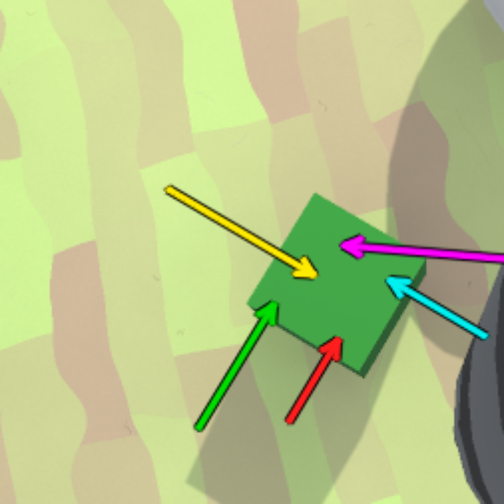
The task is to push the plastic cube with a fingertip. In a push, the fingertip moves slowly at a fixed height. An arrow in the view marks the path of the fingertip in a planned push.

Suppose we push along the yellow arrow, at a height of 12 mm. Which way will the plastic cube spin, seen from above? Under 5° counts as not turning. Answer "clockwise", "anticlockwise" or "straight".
straight
